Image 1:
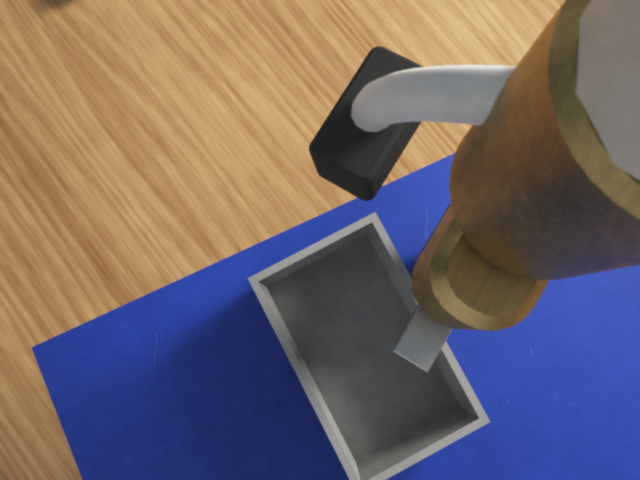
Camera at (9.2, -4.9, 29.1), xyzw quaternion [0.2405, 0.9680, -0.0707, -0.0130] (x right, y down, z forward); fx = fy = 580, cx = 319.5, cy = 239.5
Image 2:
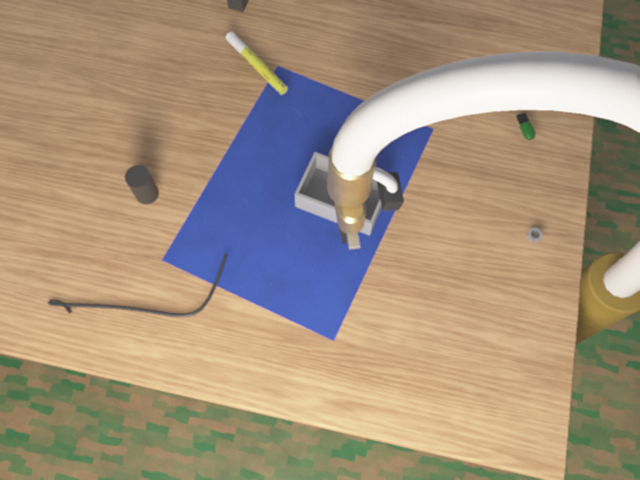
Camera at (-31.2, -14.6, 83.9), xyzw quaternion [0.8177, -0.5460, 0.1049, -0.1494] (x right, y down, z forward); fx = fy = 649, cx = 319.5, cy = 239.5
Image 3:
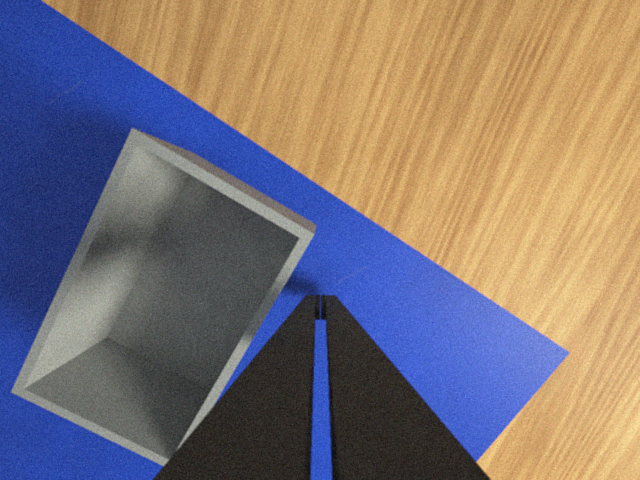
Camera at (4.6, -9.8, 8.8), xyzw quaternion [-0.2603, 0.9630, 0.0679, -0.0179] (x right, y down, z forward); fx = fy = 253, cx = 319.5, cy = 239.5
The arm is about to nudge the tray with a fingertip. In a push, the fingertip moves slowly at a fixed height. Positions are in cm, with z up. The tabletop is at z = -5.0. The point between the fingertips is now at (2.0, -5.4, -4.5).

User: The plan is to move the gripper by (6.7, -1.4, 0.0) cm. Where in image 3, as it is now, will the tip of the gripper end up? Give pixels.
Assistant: (222, 214)

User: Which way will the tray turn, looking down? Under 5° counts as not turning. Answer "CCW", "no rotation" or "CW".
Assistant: CCW

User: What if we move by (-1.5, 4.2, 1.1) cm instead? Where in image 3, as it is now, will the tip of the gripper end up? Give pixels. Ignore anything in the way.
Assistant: (305, 384)
